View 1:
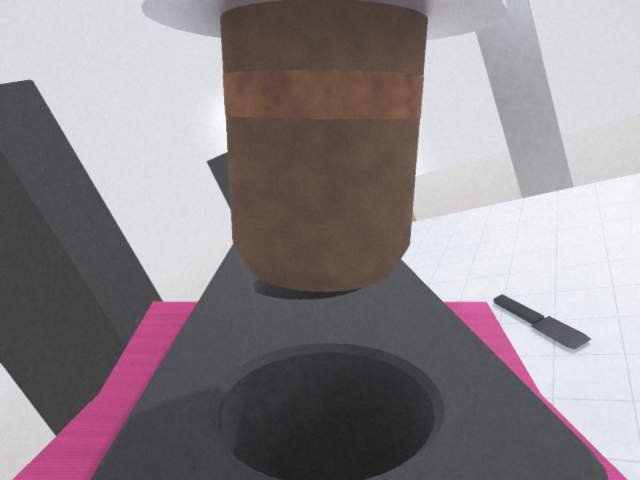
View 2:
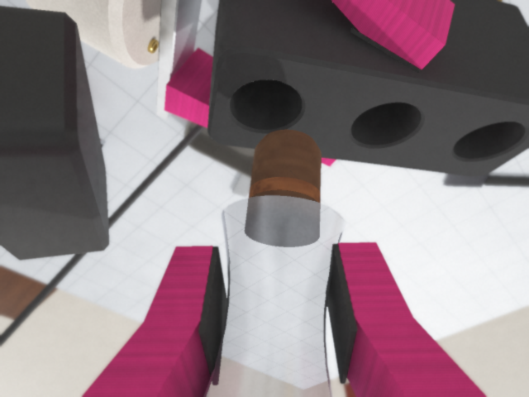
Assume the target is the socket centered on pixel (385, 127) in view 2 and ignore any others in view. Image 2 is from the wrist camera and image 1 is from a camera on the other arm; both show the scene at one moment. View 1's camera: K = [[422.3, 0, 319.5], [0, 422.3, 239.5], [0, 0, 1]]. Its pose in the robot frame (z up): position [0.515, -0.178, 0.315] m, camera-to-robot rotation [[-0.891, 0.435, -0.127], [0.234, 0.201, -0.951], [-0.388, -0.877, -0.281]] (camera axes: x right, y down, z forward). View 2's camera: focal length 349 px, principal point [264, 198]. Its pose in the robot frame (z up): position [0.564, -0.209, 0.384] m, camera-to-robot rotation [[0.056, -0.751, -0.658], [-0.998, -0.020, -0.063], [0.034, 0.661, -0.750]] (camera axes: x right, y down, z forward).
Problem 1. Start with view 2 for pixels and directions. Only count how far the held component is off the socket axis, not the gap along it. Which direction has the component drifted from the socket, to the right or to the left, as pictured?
It has drifted to the left.
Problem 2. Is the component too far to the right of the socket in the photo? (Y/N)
N
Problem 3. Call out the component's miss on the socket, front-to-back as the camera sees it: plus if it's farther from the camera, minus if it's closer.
-15 mm
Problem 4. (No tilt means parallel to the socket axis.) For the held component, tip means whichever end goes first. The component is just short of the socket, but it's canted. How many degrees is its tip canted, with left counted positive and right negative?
-6°
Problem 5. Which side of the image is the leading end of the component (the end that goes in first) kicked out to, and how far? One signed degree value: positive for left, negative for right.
-6°
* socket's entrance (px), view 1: [308, 278]
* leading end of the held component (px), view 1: [321, 261]
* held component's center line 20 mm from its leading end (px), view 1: [323, 65]
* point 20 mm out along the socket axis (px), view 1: [304, 173]
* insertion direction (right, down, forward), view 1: [0.03, 0.98, 0.21]
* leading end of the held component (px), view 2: [288, 147]
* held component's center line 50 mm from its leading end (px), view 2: [274, 333]
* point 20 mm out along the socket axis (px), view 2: [397, 181]
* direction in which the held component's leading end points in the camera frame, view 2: [0.09, -0.89, 0.44]
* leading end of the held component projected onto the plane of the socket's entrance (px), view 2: [286, 113]
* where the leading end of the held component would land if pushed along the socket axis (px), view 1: [324, 363]
